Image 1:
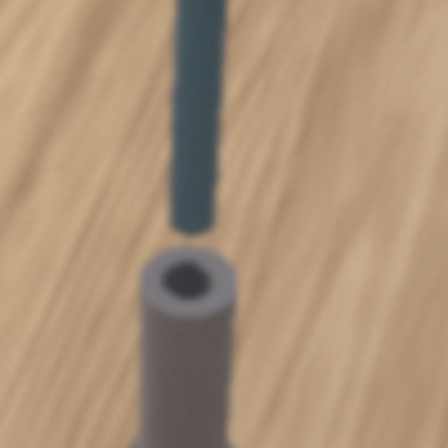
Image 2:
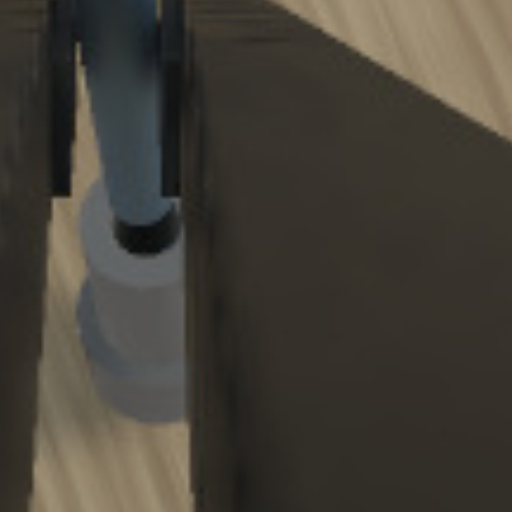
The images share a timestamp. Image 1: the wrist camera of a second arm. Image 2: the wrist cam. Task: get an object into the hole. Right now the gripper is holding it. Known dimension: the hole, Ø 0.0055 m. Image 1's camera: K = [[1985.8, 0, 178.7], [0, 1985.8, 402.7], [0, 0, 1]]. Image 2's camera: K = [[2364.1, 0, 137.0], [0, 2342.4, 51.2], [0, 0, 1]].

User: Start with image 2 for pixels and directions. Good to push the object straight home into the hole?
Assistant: Yes. It's lined up and straight, so push it straight in.
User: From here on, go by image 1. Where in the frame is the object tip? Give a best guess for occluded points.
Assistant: [191, 223]
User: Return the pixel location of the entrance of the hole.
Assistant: [188, 280]
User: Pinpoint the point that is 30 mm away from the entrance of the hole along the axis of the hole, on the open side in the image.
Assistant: [196, 67]
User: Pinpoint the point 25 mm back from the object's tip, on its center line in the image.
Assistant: [199, 39]
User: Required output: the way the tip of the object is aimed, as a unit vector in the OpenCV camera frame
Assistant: [-0.03, 0.64, 0.77]
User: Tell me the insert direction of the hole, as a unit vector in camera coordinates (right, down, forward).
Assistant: [-0.02, 0.65, 0.76]
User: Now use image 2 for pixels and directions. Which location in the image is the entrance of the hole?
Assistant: [144, 223]
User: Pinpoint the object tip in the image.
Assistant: [140, 195]
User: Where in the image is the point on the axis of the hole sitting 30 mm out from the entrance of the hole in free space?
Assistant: [132, 115]
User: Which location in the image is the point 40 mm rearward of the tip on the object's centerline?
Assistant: [116, 27]
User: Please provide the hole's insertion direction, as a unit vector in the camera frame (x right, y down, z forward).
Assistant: [0.03, 0.32, 0.95]
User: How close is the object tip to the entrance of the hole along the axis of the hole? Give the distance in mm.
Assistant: 8.7 mm
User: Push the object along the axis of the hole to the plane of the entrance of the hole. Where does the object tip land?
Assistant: [143, 223]
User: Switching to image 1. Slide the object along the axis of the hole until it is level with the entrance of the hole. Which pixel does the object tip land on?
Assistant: [189, 280]
